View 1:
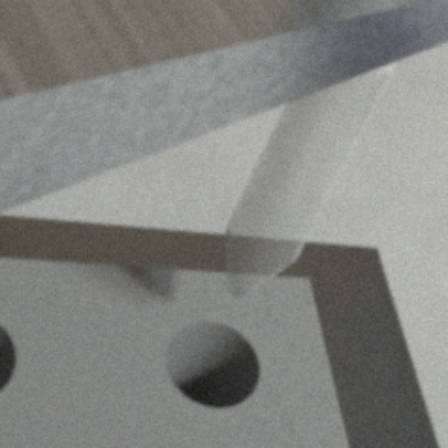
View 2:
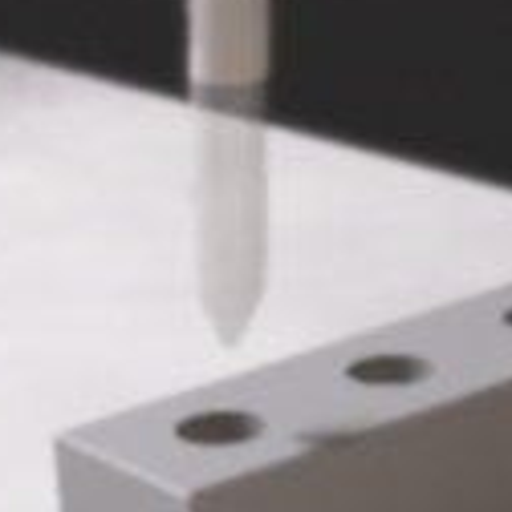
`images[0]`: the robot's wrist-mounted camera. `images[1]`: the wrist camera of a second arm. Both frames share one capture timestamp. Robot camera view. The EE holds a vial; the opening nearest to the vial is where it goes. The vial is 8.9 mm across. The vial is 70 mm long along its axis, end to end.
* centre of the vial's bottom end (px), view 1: (237, 290)
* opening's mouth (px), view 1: (213, 363)
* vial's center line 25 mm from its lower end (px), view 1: (321, 122)
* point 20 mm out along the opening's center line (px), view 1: (276, 250)
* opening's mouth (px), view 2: (220, 427)
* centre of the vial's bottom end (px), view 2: (230, 344)
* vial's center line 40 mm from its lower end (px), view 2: (228, 32)
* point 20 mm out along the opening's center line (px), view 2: (212, 279)
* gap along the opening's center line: 11.4 mm
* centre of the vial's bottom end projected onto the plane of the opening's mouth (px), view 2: (234, 428)
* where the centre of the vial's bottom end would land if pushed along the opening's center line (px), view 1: (203, 353)

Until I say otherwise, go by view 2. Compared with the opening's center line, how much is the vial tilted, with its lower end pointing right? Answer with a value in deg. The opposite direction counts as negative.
-2

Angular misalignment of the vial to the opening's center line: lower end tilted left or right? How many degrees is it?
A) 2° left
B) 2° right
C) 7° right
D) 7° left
A

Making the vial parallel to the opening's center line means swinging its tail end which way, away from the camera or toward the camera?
away

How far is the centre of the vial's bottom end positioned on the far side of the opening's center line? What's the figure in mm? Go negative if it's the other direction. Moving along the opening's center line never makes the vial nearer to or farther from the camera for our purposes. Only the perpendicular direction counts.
-0.4

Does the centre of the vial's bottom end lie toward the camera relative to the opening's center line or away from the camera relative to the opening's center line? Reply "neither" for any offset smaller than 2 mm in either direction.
neither
